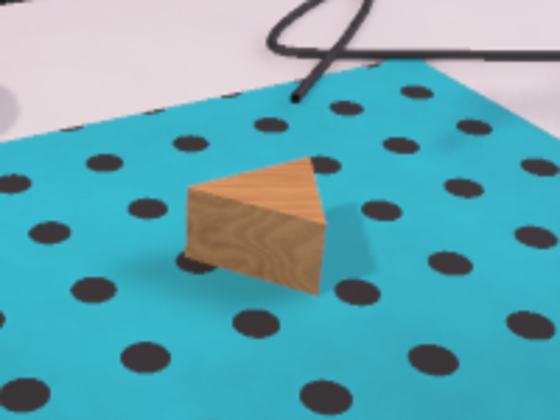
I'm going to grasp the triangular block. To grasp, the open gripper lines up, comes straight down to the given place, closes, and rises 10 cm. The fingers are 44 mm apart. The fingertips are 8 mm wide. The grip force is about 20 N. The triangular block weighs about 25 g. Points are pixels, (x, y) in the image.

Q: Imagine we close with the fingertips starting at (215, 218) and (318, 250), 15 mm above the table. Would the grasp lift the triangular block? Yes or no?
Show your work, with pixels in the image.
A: Way in: a finger hits the triangular block at (323, 213).
Answer: No
